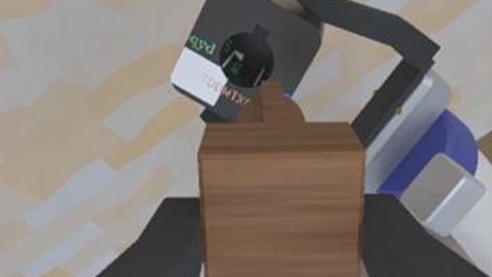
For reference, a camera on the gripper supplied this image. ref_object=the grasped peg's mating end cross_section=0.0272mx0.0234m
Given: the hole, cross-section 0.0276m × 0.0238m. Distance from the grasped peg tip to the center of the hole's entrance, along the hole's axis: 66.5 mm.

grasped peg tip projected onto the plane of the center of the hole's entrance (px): [287, 79]
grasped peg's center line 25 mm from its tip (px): [273, 147]

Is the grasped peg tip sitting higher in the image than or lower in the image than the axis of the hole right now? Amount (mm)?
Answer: lower, 7.9 mm

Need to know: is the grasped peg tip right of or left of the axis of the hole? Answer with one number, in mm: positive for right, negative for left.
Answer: 17.9

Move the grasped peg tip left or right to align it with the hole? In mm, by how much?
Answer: left, 17.9 mm

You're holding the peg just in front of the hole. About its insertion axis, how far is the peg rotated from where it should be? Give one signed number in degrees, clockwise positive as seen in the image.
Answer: -29.4°

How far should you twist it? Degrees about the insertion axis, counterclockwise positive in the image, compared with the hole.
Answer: -29.4

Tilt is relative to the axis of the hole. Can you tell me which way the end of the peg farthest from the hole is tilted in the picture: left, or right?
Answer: Right
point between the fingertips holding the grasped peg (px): [279, 215]
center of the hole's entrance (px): [246, 60]
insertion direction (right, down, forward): [0.10, -0.43, 0.90]
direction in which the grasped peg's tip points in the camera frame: [-0.04, -0.36, 0.93]

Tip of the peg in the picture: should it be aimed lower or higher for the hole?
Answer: higher

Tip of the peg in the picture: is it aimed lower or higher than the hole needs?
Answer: lower
